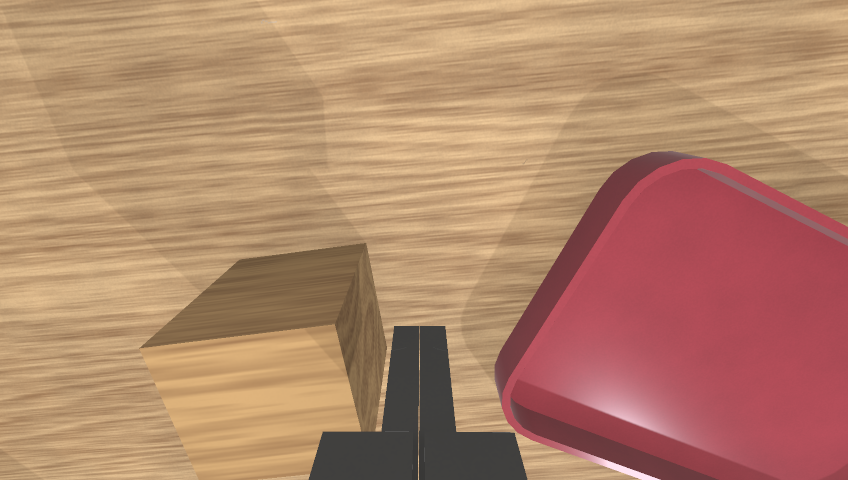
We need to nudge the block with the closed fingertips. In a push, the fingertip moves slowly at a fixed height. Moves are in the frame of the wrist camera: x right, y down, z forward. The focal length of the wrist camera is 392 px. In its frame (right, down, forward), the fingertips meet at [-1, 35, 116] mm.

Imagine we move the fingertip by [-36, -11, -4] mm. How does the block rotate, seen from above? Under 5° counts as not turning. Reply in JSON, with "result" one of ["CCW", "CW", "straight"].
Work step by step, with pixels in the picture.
The push goes from [419, 357] to [293, 323].
In the picture, it goes mostly left.
The center of mass is at [295, 347]. Projected to the push's height, it's at [281, 374].
The push's line passes above the center of mass.
Pushing left, above the center of mass, turns it counterclockwise.
Answer: {"result": "CCW"}
